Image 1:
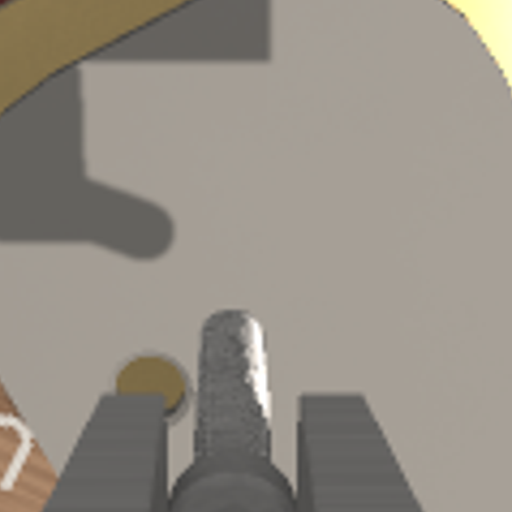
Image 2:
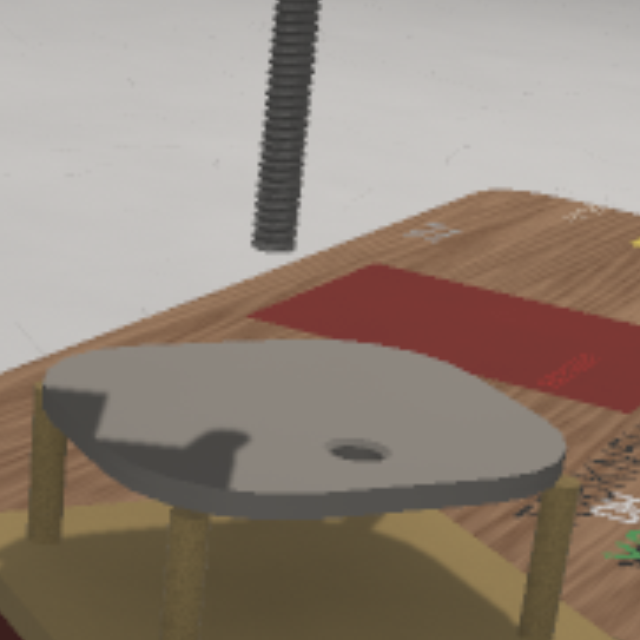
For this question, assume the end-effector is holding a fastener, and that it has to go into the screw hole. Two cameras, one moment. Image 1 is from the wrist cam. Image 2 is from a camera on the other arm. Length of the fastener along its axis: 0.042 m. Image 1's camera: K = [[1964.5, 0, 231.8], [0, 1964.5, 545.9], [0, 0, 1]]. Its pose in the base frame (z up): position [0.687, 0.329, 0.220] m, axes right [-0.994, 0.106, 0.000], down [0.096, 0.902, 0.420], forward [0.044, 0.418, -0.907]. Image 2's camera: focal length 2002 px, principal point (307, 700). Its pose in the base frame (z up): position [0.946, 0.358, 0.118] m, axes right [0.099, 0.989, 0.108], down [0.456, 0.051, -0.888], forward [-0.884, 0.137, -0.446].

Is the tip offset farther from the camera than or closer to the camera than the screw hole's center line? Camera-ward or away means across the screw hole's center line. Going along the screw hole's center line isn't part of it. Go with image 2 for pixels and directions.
Farther

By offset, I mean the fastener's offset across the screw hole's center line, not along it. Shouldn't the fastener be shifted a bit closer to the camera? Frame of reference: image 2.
Yes
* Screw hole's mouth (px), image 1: (149, 392)
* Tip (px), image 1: (232, 339)
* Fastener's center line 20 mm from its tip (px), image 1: (232, 420)
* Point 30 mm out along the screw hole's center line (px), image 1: (136, 510)
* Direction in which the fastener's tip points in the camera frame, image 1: [0.00, -0.42, 0.91]
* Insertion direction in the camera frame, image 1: [0.00, -0.42, 0.91]
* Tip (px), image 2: (273, 247)
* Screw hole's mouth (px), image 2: (357, 449)
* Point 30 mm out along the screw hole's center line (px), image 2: (386, 218)
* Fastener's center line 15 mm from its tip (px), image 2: (285, 128)
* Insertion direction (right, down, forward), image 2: [-0.11, 0.89, 0.45]
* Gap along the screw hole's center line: 22.8 mm
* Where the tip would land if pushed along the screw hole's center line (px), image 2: (256, 417)
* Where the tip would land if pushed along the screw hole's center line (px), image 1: (232, 264)
